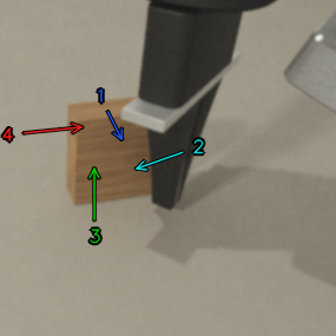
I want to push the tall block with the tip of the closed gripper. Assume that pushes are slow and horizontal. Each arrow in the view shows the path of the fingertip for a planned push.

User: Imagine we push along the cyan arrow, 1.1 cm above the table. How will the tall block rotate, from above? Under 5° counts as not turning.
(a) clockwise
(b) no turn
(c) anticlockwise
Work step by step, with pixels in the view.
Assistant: The push goes from (182, 152) to (136, 168).
In the view, it goes mostly left.
The center of mass is at (116, 151). Projected to the push's height, it's at (113, 176).
The push's line passes through the center of mass.
Pushing left, through the center of mass, slides it with almost no turn.
Answer: b
